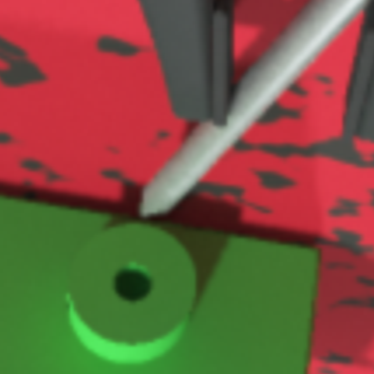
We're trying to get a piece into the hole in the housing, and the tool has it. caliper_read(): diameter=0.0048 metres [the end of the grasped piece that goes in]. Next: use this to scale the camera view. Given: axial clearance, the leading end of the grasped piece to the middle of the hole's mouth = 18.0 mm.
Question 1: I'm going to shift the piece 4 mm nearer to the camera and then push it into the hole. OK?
No. Swing the piece's tail end 16° to the left, pivoting on its tip. Then make that move, and slide it straight in.
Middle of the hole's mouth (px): [133, 283]
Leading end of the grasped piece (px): [143, 212]
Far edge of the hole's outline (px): [135, 264]
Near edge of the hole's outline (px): [131, 301]
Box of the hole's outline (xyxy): [113, 264, 152, 301]
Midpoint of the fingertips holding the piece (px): [286, 110]
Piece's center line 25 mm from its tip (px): [204, 146]
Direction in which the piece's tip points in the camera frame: [-0.42, 0.45, 0.79]
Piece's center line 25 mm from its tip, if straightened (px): [152, 134]
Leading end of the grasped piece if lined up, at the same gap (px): [137, 239]
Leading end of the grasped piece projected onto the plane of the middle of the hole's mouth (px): [138, 257]
